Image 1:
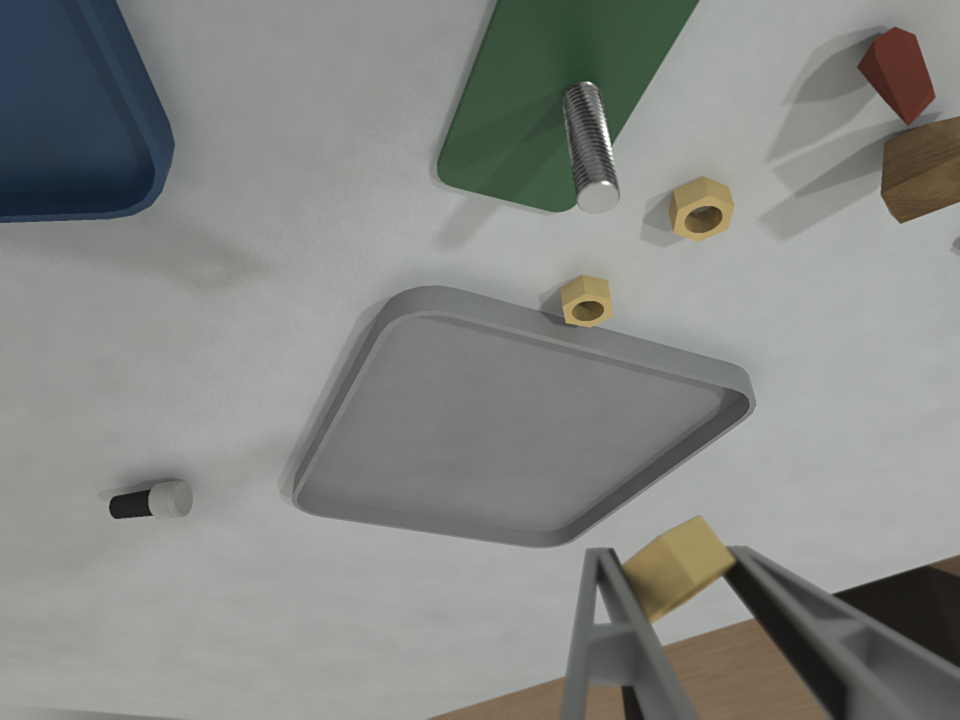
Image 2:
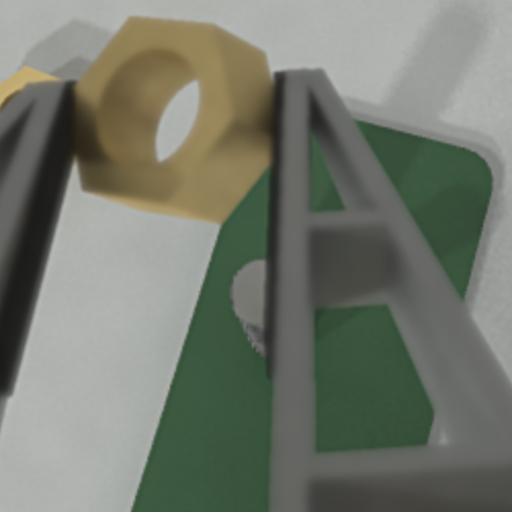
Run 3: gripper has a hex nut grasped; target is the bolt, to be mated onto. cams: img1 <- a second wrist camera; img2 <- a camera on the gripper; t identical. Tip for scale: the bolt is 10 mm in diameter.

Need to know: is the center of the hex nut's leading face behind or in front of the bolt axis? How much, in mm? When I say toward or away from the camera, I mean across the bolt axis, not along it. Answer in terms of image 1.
behind, 0.3 mm
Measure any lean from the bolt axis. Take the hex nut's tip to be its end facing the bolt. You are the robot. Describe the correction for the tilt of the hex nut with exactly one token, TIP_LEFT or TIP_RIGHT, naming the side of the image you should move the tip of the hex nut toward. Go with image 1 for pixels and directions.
TIP_RIGHT
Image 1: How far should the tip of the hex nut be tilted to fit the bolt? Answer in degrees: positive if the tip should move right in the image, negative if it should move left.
+27°
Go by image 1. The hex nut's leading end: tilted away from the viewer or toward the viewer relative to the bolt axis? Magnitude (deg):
toward, 11°
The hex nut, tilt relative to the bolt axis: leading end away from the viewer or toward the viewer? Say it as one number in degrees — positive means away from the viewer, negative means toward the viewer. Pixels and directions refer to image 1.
-11
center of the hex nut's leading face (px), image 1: [656, 548]
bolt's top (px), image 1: [598, 199]
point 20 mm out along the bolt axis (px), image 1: [609, 265]
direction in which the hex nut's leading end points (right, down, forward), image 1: [-0.50, -0.73, 0.46]
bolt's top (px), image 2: [264, 291]
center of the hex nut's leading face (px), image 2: [204, 132]
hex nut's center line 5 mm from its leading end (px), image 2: [171, 118]
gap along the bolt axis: 81.1 mm
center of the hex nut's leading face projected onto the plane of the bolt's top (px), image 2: [262, 289]
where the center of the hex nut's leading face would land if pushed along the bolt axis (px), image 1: [599, 199]
